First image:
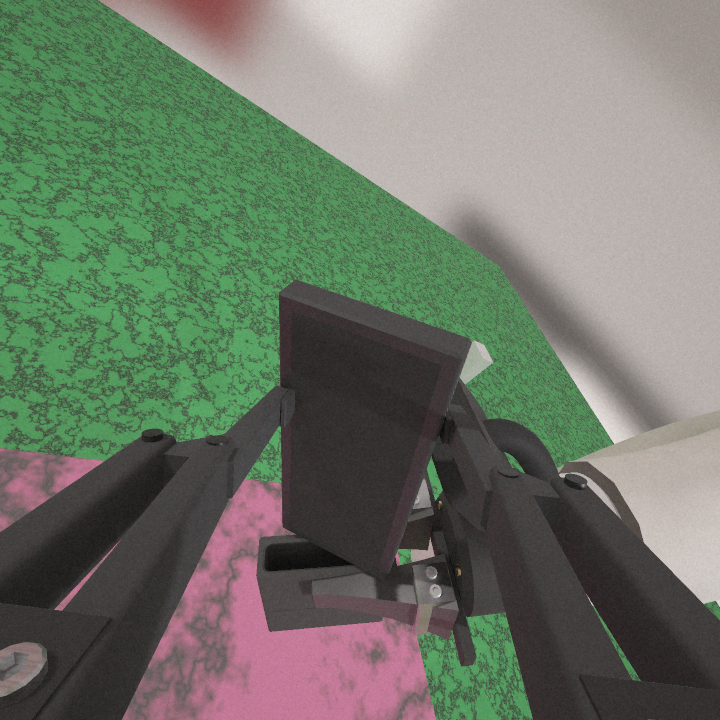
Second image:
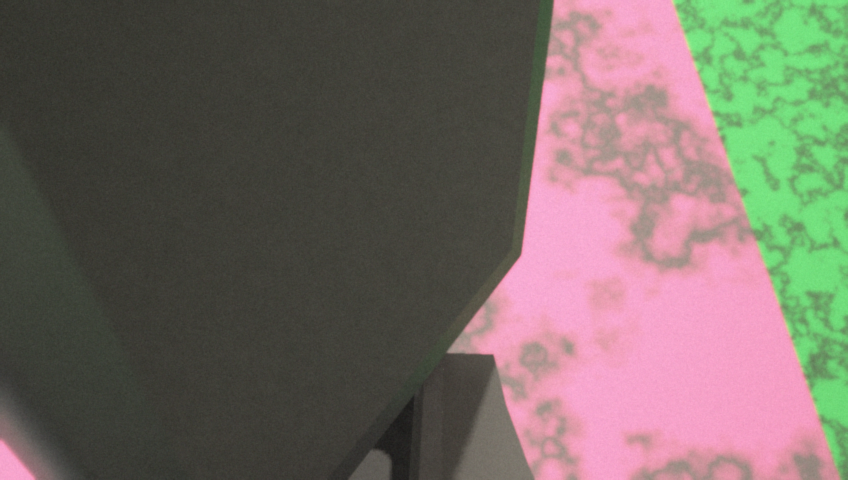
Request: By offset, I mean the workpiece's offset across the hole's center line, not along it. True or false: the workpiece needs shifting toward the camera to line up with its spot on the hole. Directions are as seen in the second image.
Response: False

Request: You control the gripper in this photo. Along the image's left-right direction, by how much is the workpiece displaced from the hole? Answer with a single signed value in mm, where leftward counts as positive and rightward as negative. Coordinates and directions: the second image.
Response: -1 mm

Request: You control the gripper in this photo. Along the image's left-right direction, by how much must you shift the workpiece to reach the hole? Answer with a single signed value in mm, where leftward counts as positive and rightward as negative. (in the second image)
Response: +1 mm

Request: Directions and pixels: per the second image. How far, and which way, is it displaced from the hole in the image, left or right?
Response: 1 mm right

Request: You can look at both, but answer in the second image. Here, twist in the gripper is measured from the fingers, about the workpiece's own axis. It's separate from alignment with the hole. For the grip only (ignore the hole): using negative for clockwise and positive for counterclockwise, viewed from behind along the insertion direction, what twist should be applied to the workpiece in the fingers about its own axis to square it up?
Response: 19.6°

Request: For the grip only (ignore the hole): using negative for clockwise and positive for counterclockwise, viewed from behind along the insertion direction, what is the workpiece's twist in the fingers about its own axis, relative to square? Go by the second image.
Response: -19.6°

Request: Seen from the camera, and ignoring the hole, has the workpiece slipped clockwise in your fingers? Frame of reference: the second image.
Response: Yes

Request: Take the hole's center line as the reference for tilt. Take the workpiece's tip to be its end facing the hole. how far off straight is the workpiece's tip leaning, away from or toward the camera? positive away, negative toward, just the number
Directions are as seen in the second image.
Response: +2.8°

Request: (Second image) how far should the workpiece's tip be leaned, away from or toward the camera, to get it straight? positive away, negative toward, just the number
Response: -2.8°

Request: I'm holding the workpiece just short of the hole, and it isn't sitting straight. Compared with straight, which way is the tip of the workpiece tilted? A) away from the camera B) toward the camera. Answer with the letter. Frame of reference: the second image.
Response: A

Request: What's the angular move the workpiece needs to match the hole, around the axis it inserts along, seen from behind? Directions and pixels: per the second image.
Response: 30.3 degrees counterclockwise

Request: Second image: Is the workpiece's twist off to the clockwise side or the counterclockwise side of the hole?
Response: clockwise
